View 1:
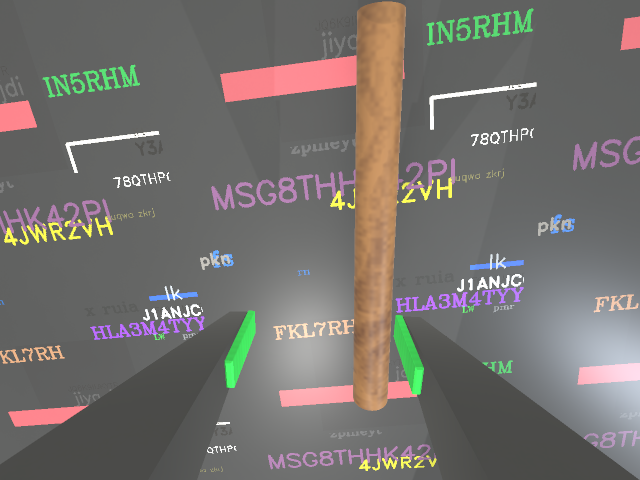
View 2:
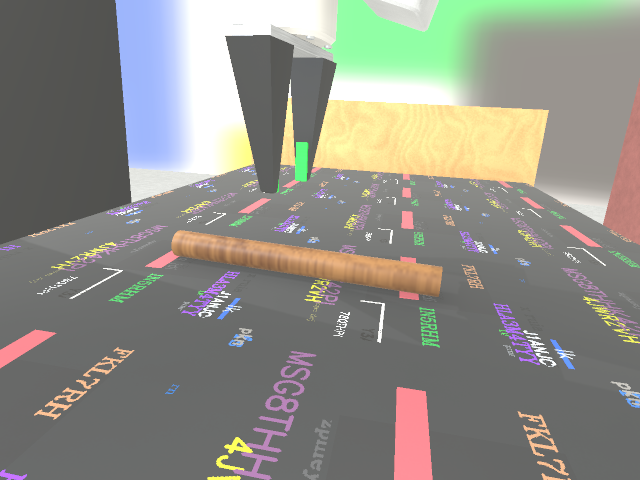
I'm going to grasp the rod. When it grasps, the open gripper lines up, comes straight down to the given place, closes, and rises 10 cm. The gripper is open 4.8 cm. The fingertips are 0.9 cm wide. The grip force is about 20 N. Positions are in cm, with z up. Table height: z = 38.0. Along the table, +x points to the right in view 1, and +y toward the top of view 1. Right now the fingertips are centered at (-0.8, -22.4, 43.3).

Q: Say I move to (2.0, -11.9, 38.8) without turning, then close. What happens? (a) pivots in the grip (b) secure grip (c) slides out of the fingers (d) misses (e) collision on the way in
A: b
